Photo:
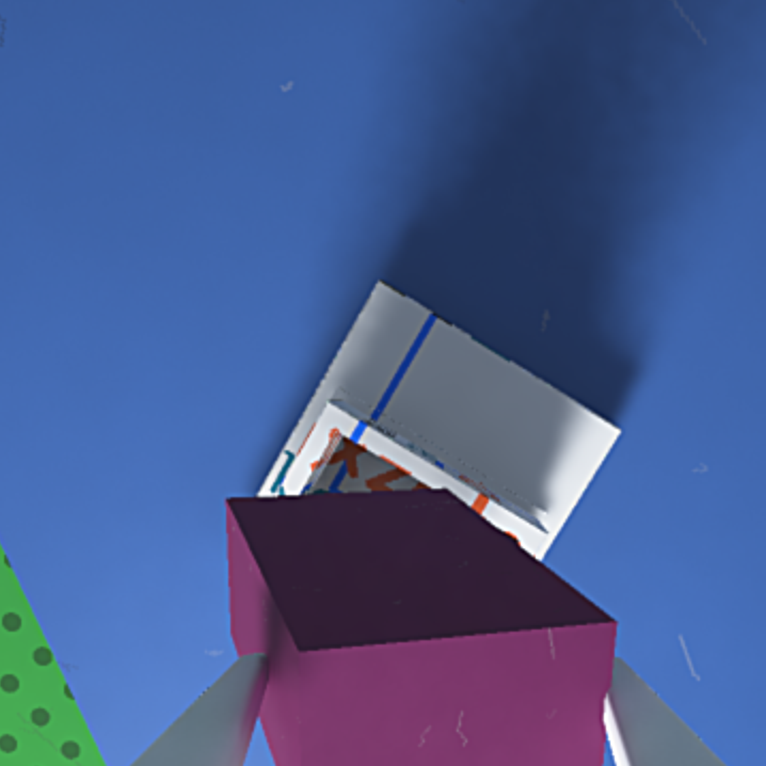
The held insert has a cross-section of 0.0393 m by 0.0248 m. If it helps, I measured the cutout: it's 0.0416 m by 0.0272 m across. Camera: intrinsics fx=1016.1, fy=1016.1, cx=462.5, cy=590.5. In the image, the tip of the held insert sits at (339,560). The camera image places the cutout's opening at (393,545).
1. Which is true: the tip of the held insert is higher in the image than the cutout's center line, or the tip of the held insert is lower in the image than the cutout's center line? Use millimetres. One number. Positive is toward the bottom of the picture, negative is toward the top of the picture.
0.0
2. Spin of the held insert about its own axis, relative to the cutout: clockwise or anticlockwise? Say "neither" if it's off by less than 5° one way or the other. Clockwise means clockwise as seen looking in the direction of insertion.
anticlockwise
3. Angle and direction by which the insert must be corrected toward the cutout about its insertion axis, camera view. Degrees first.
30° clockwise
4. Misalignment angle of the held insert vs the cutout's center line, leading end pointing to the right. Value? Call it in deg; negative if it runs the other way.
-18
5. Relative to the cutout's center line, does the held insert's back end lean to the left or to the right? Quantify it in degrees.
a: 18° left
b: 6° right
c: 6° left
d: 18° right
d
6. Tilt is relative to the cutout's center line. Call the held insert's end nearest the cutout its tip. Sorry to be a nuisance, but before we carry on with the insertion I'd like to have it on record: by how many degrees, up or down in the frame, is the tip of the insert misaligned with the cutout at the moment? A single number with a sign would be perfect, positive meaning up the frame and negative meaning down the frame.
+10°
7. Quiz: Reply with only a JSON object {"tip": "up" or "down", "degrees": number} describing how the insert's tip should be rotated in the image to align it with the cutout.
{"tip": "down", "degrees": 10}
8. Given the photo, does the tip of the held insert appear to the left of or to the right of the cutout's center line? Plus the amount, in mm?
8.8 mm left
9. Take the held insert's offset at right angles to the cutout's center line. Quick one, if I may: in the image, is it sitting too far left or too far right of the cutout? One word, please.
left
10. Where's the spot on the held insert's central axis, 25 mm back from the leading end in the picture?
(375,609)
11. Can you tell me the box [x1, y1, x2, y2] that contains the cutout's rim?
[266, 430, 520, 655]
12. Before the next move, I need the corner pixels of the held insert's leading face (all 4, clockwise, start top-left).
(225,497), (446,487), (442,615), (230,634)
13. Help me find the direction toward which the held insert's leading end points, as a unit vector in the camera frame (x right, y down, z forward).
[-0.33, -0.34, 0.88]
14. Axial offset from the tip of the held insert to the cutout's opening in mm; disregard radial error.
Unclear from nearly end-on: about 9 to 30 mm. A side view would settle it.
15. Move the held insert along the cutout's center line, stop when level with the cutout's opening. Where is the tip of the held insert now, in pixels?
(349,545)
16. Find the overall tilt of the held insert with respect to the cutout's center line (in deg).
21
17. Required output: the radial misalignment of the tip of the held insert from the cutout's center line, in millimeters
8.8
